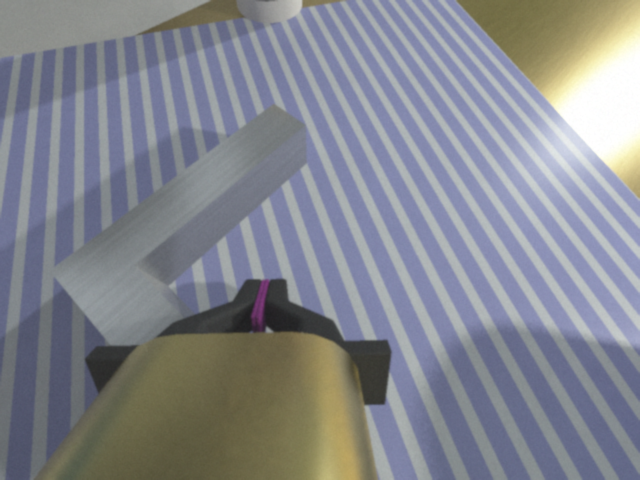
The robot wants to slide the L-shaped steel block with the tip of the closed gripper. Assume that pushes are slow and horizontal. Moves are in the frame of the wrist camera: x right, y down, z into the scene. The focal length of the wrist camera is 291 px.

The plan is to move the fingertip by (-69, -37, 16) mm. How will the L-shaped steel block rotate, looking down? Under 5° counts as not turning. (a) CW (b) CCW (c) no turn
a

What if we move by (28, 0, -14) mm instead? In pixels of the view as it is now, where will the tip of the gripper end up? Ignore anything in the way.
(329, 298)
